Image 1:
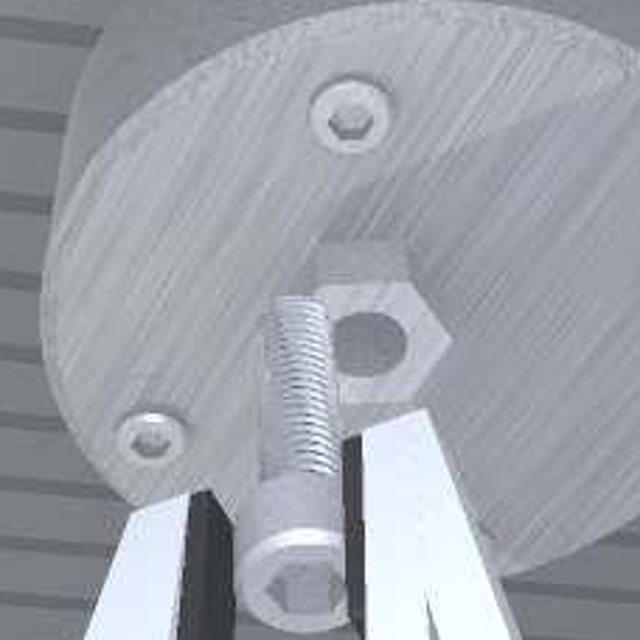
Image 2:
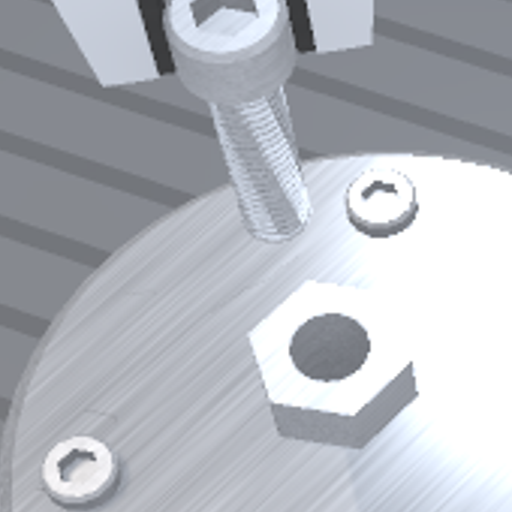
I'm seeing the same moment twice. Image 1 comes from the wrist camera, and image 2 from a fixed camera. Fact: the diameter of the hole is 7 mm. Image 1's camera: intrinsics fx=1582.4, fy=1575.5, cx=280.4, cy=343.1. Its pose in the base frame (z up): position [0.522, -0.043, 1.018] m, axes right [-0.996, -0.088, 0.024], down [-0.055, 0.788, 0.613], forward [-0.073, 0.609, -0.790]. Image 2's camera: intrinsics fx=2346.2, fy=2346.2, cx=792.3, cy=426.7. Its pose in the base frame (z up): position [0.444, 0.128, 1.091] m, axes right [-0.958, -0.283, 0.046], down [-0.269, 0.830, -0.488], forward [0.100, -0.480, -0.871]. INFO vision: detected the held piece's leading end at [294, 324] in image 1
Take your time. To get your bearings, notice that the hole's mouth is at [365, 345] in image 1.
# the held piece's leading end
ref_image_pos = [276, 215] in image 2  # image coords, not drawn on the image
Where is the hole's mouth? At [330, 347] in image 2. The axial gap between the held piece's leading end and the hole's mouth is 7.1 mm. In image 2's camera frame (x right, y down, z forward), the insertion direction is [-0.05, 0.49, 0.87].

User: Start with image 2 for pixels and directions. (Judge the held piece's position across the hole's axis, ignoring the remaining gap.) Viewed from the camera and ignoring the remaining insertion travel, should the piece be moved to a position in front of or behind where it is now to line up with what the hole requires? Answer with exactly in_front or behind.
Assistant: in_front
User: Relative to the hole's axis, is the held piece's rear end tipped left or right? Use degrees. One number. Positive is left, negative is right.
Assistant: 0
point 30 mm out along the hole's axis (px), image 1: [394, 615]
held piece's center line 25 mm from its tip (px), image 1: [306, 559]
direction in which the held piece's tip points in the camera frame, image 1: [-0.02, -0.61, 0.79]
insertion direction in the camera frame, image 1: [-0.02, -0.61, 0.79]
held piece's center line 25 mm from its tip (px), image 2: [229, 31]
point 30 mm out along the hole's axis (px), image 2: [280, 142]
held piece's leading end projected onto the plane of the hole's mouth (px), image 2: [288, 261]
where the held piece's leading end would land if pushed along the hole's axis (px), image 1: [291, 270]
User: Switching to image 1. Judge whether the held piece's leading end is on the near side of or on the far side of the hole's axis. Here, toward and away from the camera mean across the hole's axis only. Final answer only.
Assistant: near side
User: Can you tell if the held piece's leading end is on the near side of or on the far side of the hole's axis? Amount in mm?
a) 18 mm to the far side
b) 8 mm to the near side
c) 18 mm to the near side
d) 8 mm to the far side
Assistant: b
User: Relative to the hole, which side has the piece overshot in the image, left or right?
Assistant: Left
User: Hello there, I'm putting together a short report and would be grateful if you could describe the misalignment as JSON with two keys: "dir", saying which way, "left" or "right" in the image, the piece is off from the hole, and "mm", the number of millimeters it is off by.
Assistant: {"dir": "left", "mm": 5}
